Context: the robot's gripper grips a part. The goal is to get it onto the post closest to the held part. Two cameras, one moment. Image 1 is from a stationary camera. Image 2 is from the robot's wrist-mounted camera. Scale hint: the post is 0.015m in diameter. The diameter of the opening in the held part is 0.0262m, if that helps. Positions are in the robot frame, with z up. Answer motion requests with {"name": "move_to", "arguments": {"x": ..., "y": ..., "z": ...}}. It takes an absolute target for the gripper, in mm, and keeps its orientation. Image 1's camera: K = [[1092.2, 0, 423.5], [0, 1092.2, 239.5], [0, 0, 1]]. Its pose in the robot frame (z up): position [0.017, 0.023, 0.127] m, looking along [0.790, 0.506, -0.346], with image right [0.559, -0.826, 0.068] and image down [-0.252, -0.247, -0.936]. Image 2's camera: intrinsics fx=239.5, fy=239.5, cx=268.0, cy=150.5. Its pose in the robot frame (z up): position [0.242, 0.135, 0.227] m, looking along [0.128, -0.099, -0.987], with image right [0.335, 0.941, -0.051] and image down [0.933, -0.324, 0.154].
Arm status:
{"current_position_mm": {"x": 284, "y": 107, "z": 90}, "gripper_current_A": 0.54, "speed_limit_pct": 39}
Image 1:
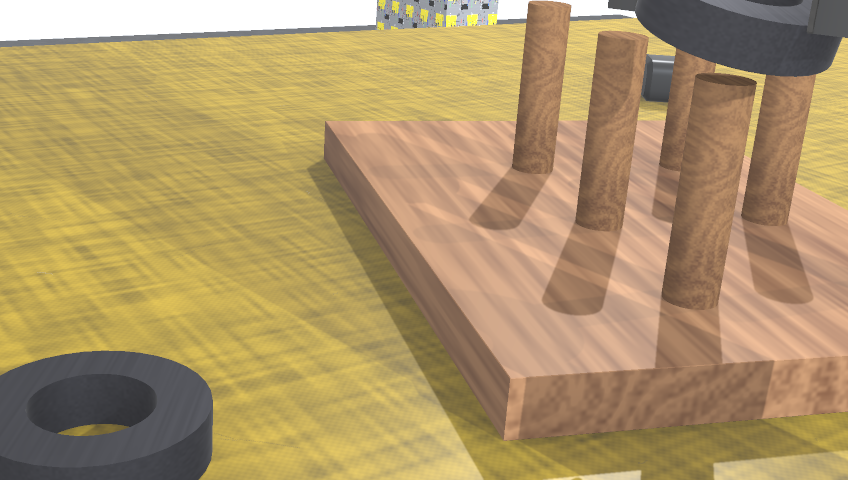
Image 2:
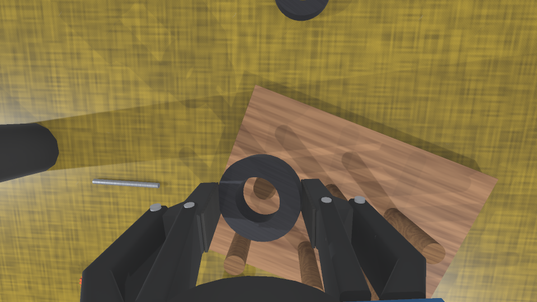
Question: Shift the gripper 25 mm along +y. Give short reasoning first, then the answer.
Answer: Now at {"x": 284, "y": 107, "z": 90}
Move by {"x": 0, "y": 25, "z": 0}
x: 284 + 0 = 284
y: 107 + 25 = 132
z: 90 + 0 = 90
=> {"name": "move_to", "arguments": {"x": 284, "y": 132, "z": 90}}
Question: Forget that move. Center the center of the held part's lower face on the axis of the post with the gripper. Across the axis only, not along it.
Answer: {"name": "move_to", "arguments": {"x": 284, "y": 107, "z": 90}}
